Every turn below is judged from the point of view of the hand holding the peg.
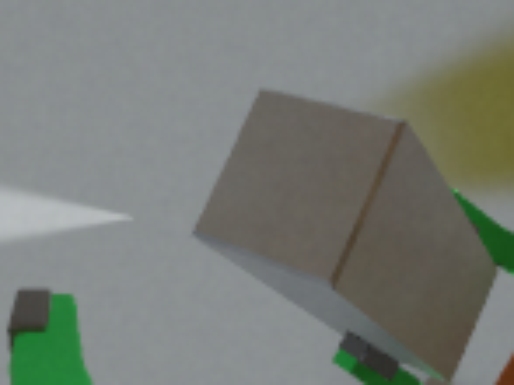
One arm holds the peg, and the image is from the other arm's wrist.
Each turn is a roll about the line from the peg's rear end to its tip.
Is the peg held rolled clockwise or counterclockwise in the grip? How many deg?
clockwise, 8.2°
